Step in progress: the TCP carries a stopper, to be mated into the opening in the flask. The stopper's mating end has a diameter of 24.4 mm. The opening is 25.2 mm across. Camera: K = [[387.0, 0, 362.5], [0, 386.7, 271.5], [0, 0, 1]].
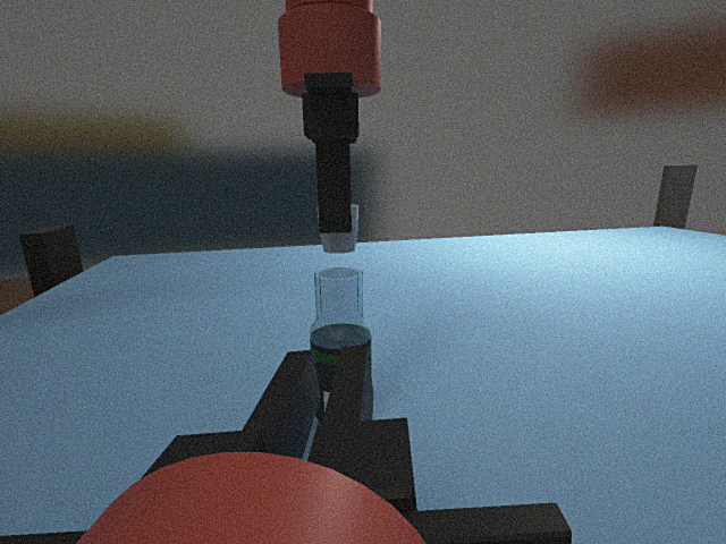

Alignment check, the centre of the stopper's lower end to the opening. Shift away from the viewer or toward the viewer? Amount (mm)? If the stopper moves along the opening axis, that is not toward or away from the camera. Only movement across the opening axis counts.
Unclear from this view: probably between 1 mm toward and 11 mm away. A closer look or another angle would help.

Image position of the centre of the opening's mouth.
[338, 273]

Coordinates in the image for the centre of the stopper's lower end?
[339, 250]

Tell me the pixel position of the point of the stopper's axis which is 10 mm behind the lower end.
[338, 234]

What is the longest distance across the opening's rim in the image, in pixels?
39

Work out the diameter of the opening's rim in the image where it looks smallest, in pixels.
10

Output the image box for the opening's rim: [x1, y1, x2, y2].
[319, 268, 357, 278]

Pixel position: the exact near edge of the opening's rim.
[338, 278]

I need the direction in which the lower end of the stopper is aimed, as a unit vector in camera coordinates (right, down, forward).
[0.02, 0.97, 0.23]

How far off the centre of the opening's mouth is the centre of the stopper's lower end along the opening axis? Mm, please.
15 mm

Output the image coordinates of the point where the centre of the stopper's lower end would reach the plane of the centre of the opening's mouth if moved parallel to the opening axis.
[340, 273]

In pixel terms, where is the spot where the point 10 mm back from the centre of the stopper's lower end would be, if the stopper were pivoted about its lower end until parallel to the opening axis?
[338, 234]
